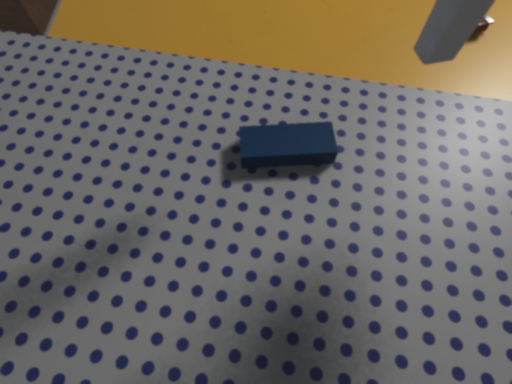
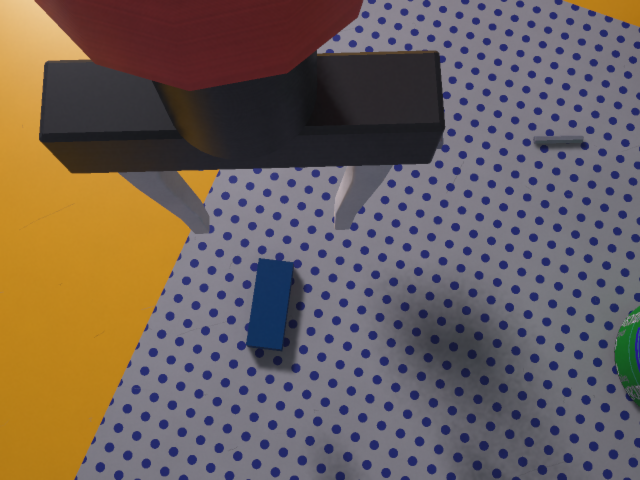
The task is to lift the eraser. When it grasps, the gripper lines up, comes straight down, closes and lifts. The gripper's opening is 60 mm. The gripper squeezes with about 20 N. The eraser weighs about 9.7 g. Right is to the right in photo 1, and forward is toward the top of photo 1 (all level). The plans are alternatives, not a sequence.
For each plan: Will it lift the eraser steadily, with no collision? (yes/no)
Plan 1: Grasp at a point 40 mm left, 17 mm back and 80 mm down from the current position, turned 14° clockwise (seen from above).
no
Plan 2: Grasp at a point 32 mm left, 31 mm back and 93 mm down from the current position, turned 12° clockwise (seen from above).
no
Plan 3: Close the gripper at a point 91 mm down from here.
yes
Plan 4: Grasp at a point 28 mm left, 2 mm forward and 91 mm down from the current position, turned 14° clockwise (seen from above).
yes
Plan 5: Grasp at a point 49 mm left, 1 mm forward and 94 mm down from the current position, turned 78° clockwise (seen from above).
no
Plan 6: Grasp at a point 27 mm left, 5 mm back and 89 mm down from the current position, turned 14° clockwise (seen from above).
yes
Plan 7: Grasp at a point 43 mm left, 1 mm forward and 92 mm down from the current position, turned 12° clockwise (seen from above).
yes
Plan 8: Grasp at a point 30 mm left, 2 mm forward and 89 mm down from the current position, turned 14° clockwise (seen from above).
yes
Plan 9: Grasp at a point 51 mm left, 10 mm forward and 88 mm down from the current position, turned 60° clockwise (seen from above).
no
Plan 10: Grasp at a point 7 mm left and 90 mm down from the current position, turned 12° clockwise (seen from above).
yes
